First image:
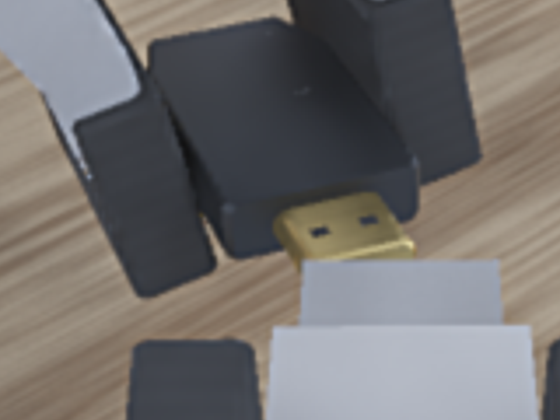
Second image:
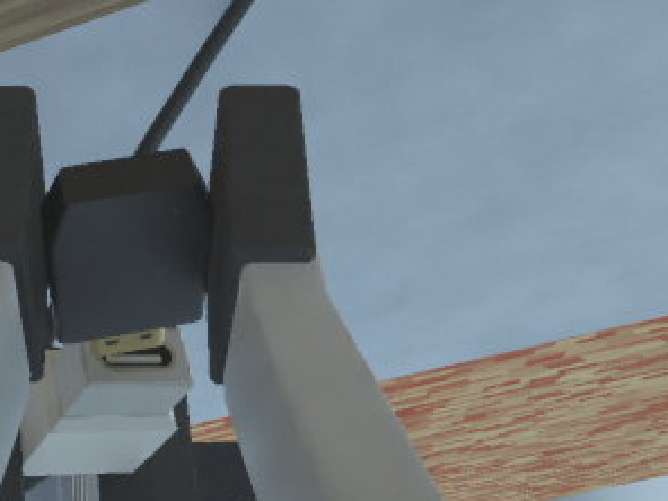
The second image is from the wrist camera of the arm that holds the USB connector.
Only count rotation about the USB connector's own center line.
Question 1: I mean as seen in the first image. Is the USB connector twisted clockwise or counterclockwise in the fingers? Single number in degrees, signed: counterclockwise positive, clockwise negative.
-11
